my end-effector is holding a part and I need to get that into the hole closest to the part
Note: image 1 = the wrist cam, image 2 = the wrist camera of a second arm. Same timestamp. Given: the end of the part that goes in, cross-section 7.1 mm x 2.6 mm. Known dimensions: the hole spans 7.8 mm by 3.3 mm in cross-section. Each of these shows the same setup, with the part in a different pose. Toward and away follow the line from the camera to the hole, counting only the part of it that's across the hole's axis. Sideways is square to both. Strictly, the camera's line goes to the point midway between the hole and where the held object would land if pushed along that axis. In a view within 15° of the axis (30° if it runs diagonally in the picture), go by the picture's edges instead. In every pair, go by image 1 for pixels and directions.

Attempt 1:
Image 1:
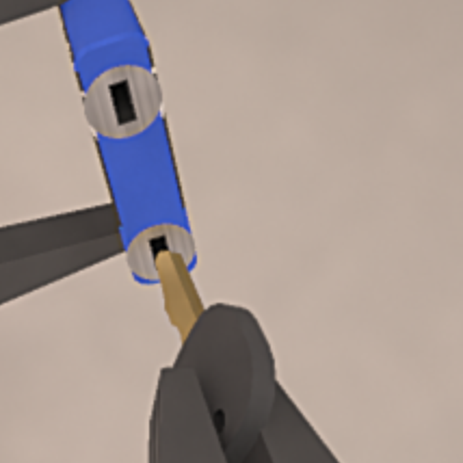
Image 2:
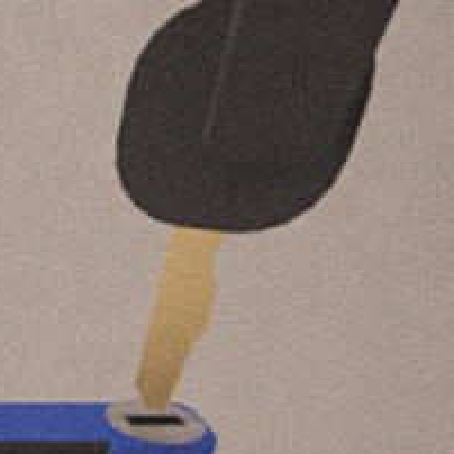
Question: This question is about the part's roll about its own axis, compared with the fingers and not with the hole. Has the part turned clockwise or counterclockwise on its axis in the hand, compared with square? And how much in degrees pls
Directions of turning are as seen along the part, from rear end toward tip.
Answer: Clockwise, 14°
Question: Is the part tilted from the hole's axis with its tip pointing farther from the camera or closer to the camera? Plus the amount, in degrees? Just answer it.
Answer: Farther, 1°
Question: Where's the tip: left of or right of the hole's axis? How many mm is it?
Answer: Right, 0.1 mm
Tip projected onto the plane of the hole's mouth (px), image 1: (161, 252)

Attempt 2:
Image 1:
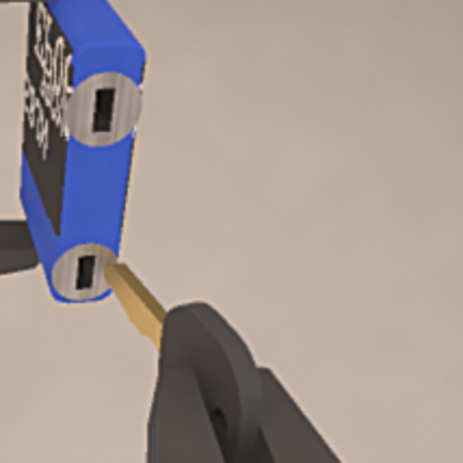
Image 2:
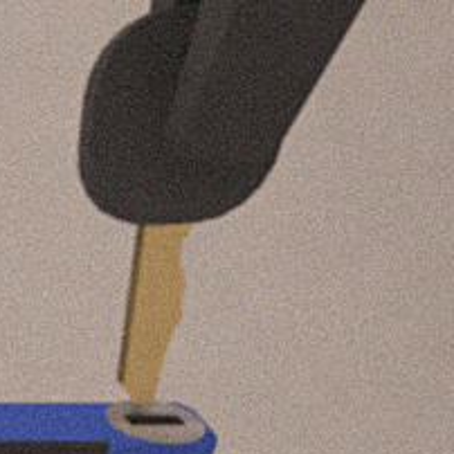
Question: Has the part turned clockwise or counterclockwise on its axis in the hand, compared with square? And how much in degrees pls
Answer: Counterclockwise, 3°
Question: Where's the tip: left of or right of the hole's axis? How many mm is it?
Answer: Right, 4.4 mm
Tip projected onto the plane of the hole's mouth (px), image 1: (109, 269)

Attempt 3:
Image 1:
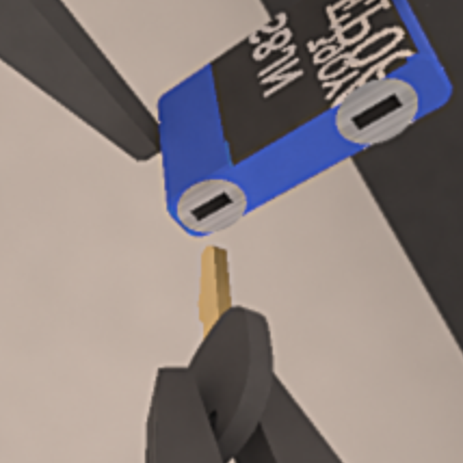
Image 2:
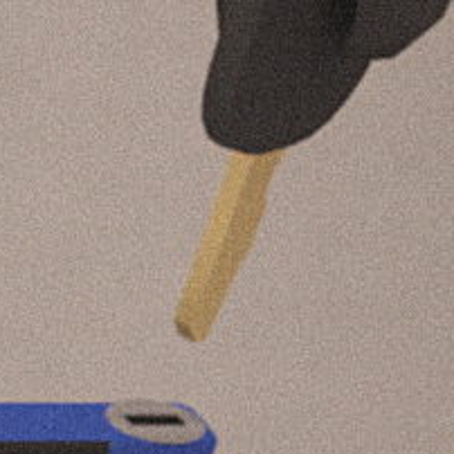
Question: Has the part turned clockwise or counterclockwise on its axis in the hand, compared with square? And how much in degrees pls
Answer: Clockwise, 15°
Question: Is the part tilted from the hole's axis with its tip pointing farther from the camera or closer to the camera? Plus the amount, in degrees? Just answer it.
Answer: Farther, 6°
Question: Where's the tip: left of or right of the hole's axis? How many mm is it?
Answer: Left, 1.4 mm
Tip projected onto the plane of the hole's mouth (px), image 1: (204, 211)
